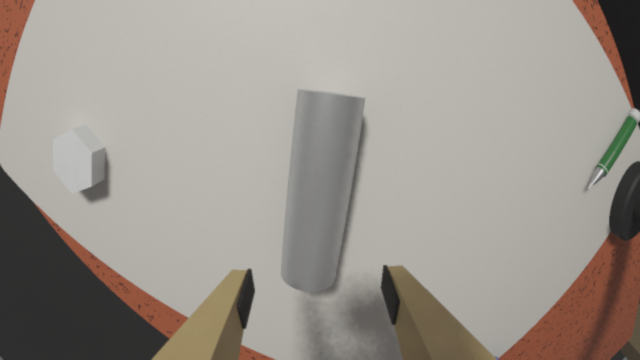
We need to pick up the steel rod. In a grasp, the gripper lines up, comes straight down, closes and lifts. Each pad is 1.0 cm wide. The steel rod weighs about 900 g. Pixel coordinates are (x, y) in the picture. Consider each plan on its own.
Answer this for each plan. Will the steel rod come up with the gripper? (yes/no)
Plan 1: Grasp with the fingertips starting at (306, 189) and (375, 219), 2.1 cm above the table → no
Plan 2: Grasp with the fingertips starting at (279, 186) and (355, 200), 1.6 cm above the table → yes
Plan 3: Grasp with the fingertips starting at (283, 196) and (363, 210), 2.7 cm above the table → no
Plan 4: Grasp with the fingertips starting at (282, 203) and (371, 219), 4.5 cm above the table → no
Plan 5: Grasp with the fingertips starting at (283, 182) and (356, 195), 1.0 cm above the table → yes
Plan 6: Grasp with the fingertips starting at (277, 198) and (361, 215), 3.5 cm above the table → no
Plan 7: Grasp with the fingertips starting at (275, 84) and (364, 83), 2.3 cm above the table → no
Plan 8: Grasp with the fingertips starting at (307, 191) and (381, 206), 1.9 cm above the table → no
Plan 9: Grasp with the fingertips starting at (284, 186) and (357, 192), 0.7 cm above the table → yes
